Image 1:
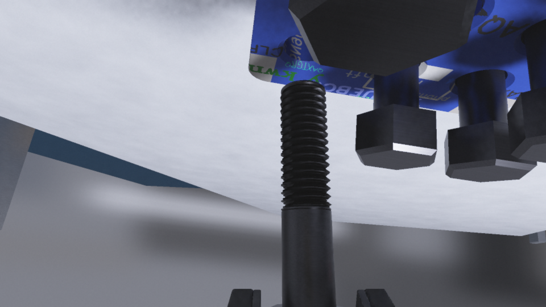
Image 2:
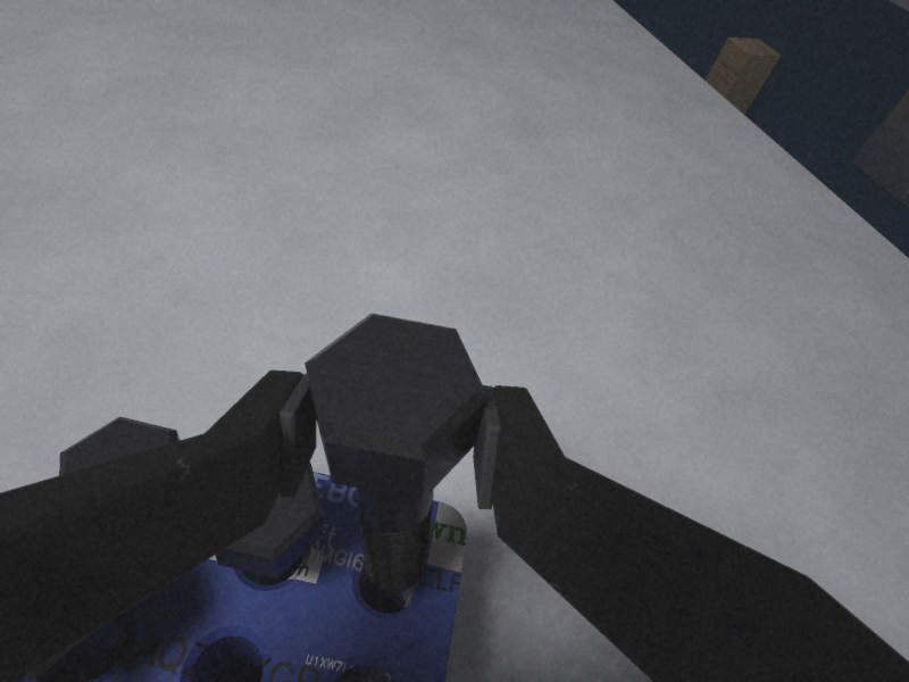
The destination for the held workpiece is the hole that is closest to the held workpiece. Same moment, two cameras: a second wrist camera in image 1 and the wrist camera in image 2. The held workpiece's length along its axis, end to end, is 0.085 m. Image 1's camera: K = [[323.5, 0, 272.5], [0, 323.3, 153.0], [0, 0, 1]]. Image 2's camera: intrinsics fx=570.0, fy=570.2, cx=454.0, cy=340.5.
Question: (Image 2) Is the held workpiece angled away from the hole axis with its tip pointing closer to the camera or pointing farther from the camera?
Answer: Farther
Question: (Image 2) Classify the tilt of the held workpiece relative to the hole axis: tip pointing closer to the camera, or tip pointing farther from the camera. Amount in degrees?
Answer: 2° farther
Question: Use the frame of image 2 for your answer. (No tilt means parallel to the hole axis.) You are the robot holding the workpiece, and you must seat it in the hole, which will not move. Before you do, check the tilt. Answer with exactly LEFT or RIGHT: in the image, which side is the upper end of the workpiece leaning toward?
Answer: LEFT
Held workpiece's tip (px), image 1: (302, 90)
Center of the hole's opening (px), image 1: (306, 52)
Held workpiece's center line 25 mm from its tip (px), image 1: (304, 159)
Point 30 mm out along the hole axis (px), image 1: (298, 130)
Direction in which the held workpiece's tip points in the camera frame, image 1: [0.00, -0.96, 0.28]
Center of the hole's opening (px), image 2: (389, 579)
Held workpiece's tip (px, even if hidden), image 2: (395, 562)
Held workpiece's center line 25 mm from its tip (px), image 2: (395, 526)
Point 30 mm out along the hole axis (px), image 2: (402, 540)
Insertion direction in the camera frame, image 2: [-0.19, 0.63, 0.75]
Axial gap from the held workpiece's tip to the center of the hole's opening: 15.3 mm
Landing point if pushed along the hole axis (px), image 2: (389, 580)
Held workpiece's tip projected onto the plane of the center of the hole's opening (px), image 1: (306, 52)
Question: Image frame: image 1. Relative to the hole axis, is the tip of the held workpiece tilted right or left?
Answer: Left
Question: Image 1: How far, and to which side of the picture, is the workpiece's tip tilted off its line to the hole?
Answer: 6° to the left
